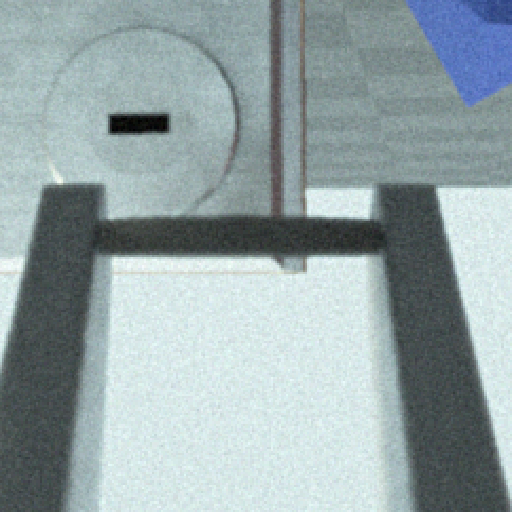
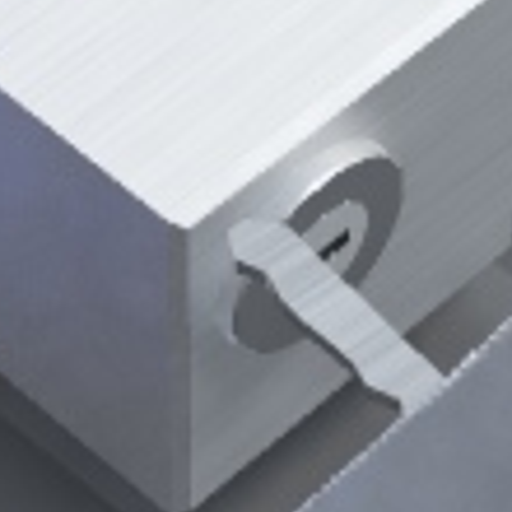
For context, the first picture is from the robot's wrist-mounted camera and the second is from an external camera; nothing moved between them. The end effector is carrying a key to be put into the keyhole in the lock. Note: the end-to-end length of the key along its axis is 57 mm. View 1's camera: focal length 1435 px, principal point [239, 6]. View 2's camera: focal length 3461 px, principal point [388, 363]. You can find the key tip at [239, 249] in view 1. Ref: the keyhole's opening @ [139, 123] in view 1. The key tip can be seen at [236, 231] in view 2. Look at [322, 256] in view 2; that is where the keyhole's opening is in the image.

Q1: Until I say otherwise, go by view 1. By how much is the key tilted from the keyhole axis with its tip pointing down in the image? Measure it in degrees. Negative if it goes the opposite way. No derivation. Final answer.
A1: 0

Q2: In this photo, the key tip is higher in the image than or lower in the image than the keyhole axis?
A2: Lower

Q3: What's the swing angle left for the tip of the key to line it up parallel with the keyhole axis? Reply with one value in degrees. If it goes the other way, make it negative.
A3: -6

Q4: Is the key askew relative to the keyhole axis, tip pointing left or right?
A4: Left

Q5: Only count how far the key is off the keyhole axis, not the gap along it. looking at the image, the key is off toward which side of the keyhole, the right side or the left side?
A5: the right side

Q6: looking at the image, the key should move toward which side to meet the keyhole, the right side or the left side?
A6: the left side
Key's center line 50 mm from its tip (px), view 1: [239, 236]
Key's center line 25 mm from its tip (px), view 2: [406, 397]
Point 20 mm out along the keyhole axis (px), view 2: [467, 369]
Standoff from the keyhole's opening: 0.3 mm
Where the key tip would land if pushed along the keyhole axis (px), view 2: [234, 229]
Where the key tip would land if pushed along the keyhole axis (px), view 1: [239, 249]
